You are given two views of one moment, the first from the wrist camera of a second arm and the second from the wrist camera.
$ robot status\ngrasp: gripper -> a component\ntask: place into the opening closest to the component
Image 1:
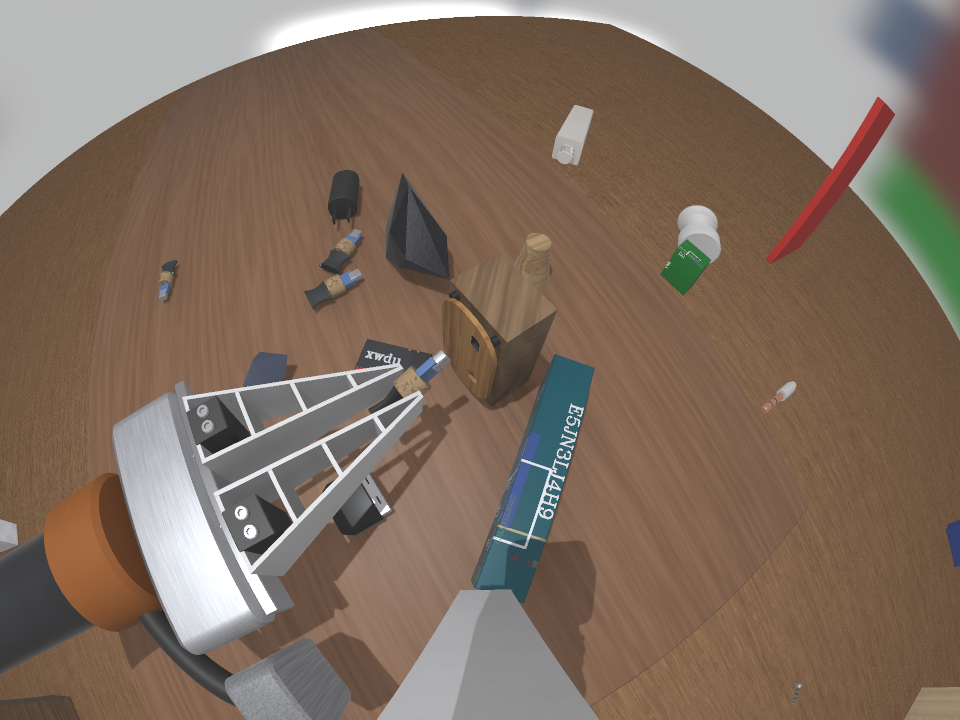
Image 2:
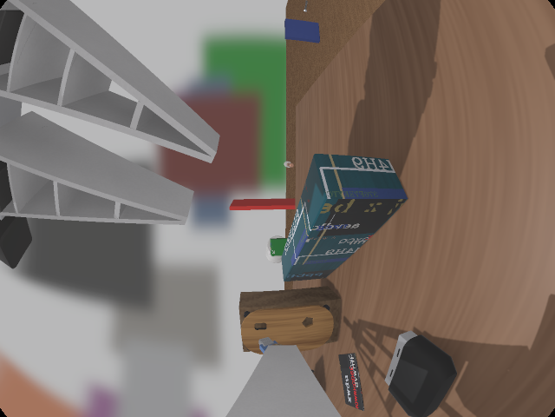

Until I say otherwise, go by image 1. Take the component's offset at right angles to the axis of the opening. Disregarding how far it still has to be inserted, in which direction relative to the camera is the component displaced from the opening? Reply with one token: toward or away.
away
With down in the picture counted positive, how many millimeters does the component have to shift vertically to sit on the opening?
2.8 mm
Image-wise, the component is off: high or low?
High
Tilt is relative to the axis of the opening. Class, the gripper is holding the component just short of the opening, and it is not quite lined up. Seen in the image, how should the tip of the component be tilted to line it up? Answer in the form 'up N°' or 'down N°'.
down 9°
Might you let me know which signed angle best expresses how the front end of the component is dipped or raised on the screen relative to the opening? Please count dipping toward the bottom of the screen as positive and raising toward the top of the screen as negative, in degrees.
-9°
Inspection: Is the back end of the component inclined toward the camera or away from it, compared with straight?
The back end is inclined 19° away from the camera.
